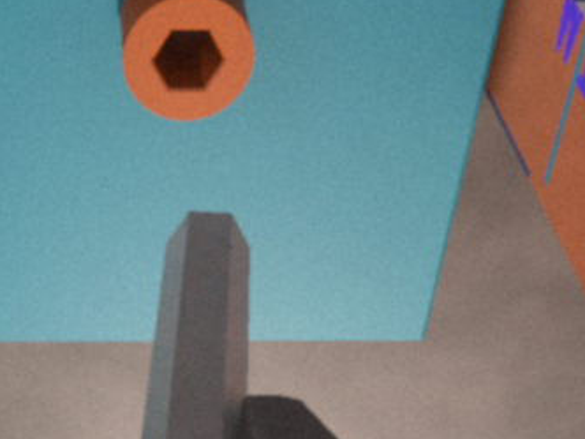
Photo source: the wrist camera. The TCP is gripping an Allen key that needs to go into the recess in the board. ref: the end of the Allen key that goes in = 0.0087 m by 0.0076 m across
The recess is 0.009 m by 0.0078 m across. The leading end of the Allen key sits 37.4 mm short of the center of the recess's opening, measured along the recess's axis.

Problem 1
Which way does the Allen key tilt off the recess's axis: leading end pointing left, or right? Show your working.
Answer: Leading end at (208, 242)
30 mm back along its center line: (196, 407)
If it were straight, that would be at (233, 433)
The difference has a component of 33.1 px left
At about 11.62 px/mm, that's 33.1 / 11.62 = 2.8 mm
Its back end leans asin(2.8 / 30) = 5° that way, so its leading end points right
Answer: right

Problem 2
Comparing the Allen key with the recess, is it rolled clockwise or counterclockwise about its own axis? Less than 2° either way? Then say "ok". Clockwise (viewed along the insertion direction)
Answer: ok

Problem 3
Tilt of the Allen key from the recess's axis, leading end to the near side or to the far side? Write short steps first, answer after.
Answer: Leading end at (208, 242)
30 mm back along its center line: (196, 407)
If it were straight, that would be at (233, 433)
The difference has a component of 29.2 px to the near side
At about 8.66 px/mm, that's 29.2 / 8.66 = 3.4 mm
Its back end leans asin(3.4 / 30) = 7° that way, so its leading end points to the far side
Answer: far side

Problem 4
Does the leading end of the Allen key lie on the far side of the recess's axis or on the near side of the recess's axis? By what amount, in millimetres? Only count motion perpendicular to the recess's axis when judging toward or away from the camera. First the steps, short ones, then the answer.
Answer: Leading end at (208, 242), recess at (188, 60)
Gap along the axis ≈ 37.4 mm
Pushed straight in, it lands at (186, 78)
Its miss has a component of 17.7 px to the far side
Scale that way ≈ 7.53 px/mm
Offset = 17.7 / 7.53 = 2.4 mm
Answer: 2.4 mm to the far side
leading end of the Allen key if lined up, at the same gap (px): (210, 223)
